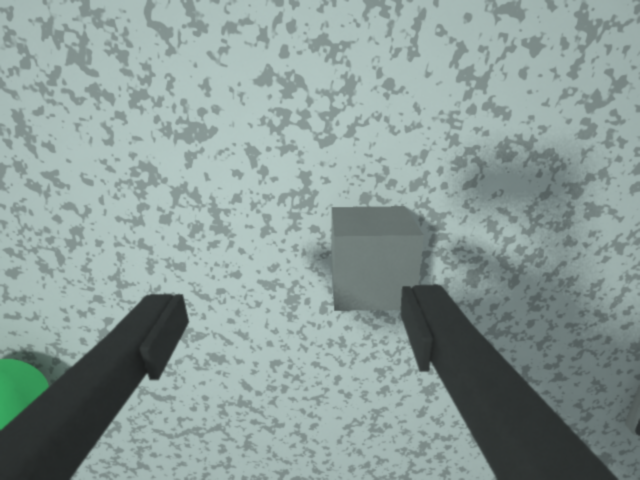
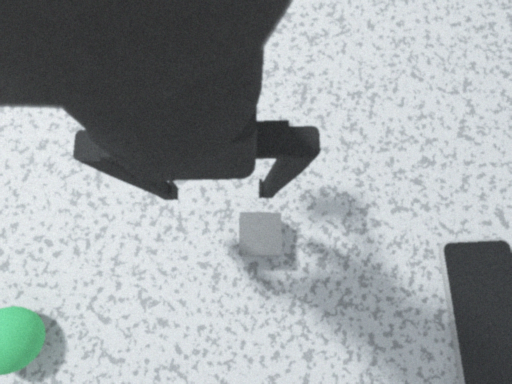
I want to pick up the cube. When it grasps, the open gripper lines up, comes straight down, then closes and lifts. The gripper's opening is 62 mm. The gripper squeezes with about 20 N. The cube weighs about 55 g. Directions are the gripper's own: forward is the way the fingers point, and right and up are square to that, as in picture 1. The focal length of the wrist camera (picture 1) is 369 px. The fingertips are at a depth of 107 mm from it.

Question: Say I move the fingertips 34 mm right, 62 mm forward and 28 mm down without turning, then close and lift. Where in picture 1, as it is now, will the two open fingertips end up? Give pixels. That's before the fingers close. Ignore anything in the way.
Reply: (312, 279) and (443, 275)

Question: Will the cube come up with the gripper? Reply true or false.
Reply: true
